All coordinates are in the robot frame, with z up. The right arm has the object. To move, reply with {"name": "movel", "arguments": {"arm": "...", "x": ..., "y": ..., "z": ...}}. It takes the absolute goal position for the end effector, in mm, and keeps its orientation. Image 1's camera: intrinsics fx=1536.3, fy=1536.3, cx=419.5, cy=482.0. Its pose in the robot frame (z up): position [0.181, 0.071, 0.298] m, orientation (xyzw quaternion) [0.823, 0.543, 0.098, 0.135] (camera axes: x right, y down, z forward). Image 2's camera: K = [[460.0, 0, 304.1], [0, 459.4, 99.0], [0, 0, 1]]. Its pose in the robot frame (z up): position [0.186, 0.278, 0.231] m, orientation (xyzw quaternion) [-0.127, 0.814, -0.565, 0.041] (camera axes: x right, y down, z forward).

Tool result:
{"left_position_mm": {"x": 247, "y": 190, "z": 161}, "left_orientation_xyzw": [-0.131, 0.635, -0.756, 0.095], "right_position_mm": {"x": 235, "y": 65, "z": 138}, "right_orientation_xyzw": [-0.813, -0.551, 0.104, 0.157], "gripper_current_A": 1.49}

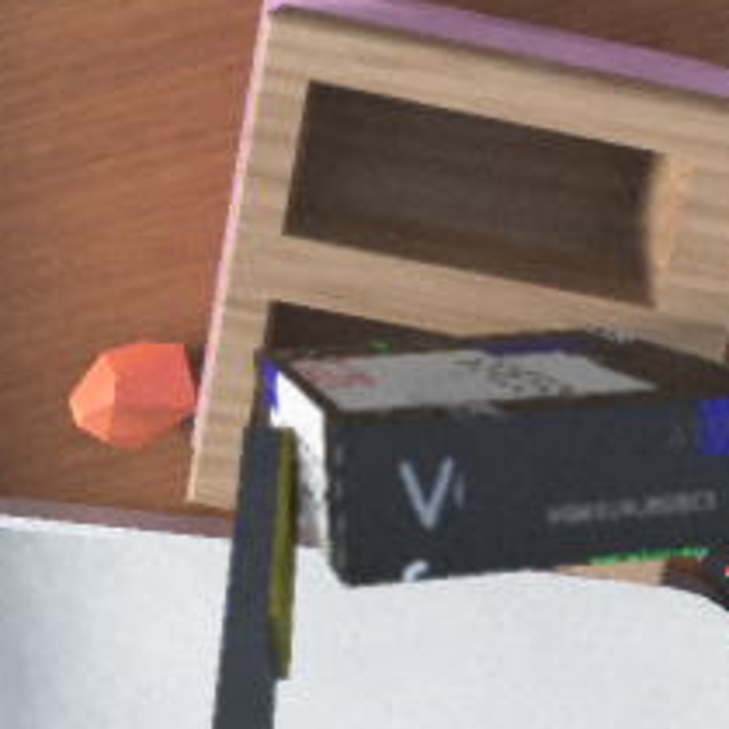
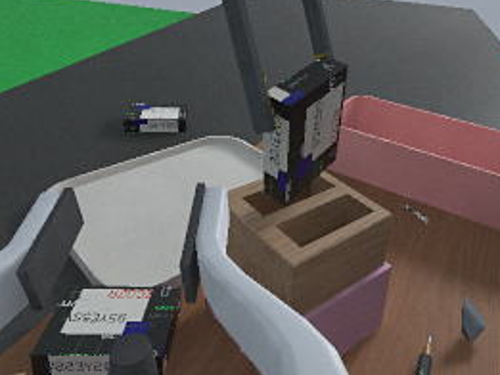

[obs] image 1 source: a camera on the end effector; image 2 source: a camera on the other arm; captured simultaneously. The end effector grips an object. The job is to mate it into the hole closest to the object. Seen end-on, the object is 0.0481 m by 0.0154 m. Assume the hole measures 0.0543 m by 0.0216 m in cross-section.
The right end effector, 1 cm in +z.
{"name": "movel", "arguments": {"arm": "right", "x": 235, "y": 65, "z": 148}}
